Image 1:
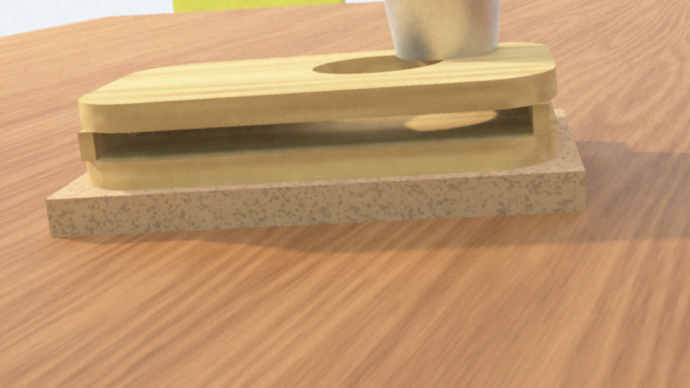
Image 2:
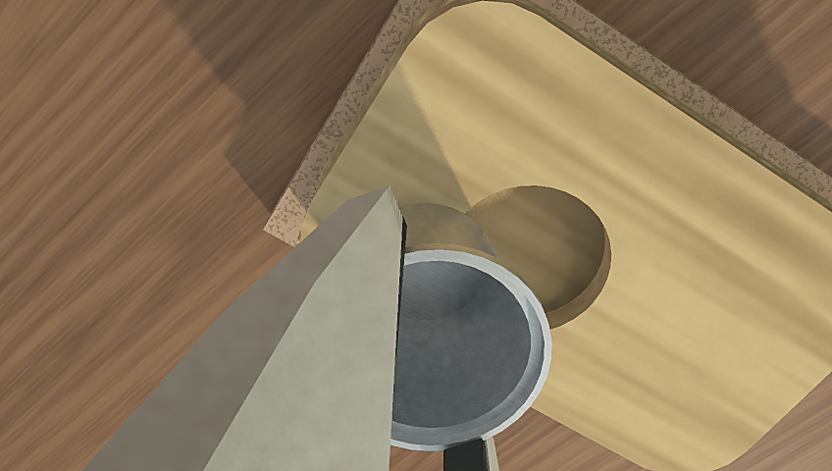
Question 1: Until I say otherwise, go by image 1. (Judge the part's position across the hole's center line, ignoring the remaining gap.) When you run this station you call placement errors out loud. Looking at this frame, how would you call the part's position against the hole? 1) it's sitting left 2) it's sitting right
2

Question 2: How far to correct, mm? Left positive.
14.9 mm

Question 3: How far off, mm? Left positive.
-14.9 mm

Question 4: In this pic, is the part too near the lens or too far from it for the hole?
Too far

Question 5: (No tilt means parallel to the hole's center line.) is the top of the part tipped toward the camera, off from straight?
yes

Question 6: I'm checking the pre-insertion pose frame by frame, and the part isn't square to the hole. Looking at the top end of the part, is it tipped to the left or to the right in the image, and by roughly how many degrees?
To the left, about 2°

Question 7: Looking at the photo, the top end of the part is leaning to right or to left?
left
